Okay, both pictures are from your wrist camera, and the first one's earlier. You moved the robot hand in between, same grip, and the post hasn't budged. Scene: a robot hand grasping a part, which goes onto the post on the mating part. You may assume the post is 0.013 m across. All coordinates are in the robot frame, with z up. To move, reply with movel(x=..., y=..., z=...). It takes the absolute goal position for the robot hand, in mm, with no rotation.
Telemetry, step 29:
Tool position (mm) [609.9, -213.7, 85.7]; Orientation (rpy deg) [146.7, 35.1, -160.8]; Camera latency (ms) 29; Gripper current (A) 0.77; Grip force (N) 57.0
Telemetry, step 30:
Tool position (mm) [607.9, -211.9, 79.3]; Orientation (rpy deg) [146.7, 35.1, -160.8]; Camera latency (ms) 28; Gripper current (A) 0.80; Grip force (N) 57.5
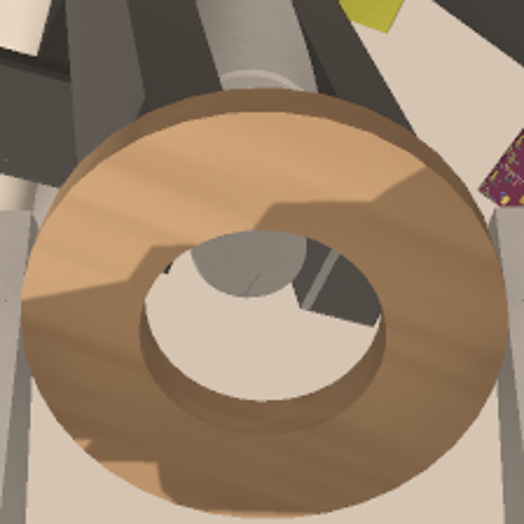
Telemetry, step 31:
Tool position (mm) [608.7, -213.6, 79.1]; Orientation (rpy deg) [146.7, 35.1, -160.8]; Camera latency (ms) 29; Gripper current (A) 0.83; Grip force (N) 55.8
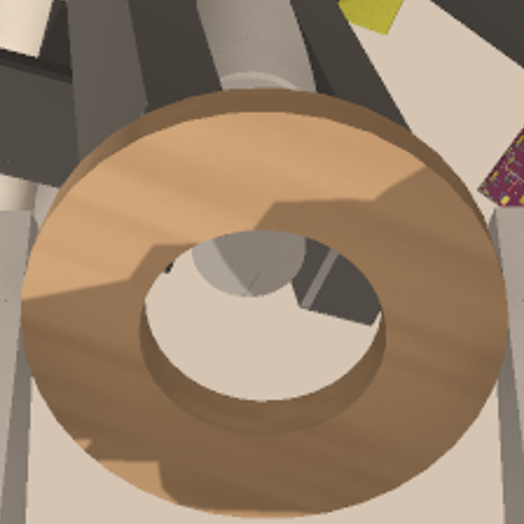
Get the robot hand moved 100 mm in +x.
movel(x=708.7, y=-213.6, z=79.1)

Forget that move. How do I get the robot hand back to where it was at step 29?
movel(x=609.9, y=-213.7, z=85.7)
